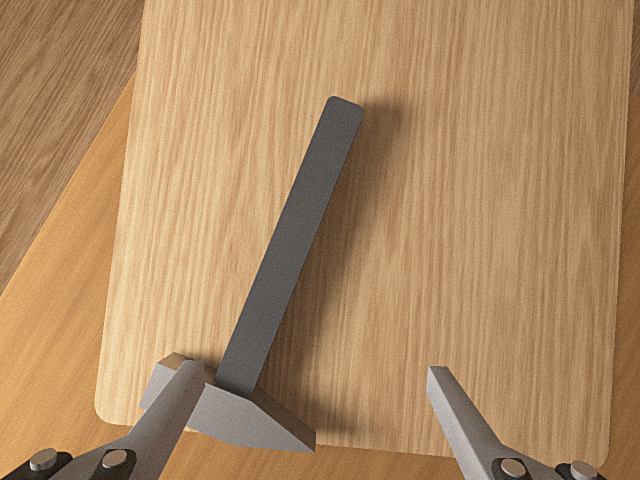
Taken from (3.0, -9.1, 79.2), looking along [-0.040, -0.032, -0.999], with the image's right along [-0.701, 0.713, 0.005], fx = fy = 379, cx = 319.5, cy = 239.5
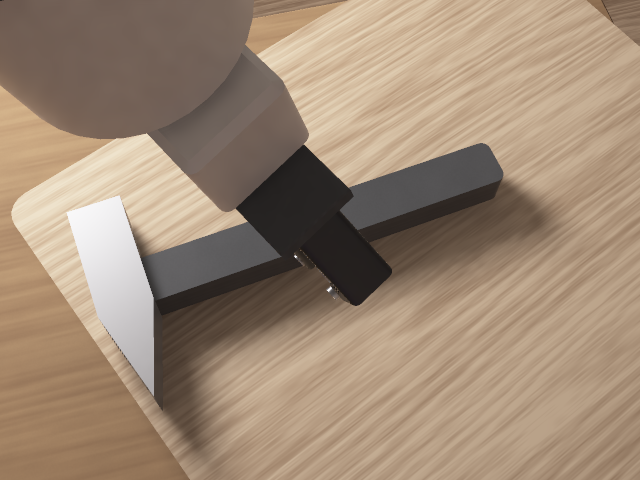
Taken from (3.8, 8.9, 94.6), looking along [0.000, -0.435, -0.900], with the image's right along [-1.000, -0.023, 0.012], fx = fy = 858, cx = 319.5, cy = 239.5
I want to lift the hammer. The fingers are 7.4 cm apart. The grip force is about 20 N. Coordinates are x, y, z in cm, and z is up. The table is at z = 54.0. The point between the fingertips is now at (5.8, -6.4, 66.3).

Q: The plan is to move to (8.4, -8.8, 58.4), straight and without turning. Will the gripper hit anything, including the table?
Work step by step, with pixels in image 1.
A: Path of the gripper's tip: (316, 377) to (251, 335)
Height above the table: 12.3 cm to 4.4 cm
Nothing is in the way.
Answer: No.

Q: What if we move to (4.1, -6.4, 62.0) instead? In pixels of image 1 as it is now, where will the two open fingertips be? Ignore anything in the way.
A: (261, 317) and (426, 321)

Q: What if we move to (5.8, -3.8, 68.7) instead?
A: (246, 470) and (522, 476)

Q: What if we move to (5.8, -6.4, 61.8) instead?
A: (234, 343) and (398, 347)

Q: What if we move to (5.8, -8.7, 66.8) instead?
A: (151, 329) and (381, 335)

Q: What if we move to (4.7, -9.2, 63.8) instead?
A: (195, 286) and (379, 291)

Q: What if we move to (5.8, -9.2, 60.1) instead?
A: (202, 296) and (350, 300)

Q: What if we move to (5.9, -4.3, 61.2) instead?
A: (269, 376) and (428, 379)

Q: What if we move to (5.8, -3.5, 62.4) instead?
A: (279, 395) and (450, 399)
